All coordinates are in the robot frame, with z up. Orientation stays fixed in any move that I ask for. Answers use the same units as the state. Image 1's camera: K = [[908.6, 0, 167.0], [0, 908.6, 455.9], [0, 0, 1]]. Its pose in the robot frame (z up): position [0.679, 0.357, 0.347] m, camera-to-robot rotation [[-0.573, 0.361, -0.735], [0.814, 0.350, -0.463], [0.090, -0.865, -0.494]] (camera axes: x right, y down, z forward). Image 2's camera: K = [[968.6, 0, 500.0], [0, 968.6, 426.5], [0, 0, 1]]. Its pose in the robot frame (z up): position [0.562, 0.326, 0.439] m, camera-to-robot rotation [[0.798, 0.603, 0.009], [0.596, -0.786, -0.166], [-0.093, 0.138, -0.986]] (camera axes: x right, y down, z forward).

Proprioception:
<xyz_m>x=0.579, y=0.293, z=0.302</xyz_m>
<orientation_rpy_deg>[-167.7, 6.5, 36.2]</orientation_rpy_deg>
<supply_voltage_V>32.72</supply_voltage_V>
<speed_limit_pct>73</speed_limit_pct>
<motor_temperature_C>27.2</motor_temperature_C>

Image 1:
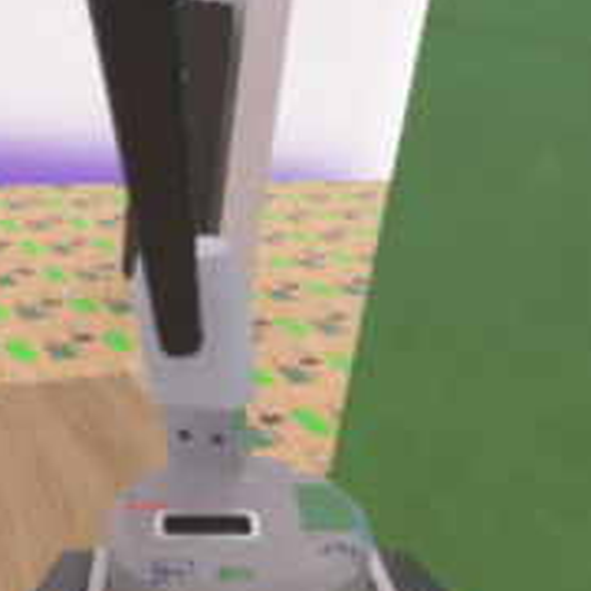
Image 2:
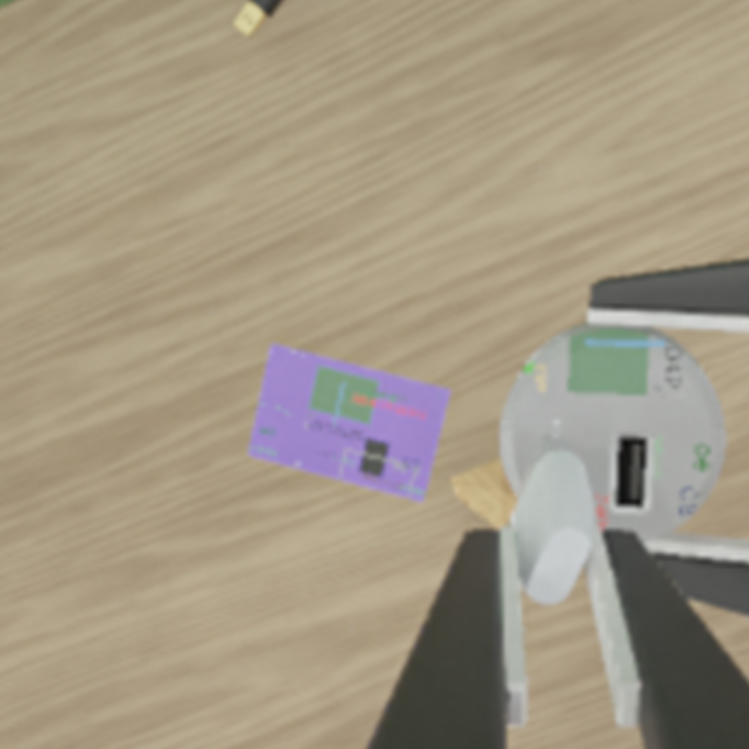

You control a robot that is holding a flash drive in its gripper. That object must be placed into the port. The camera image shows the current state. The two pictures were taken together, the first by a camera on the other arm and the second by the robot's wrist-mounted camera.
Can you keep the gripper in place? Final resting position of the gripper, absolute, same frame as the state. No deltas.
x=0.579, y=0.293, z=0.302

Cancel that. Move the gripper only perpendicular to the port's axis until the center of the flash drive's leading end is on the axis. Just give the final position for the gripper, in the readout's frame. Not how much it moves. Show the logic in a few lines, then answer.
Now at x=0.579, y=0.293, z=0.302
Move by x=0.013, y=0.008, z=0.000
x: 0.579 + 0.013 = 0.592
y: 0.293 + 0.008 = 0.301
z: 0.302 + 0.000 = 0.302
Answer: x=0.592, y=0.301, z=0.302
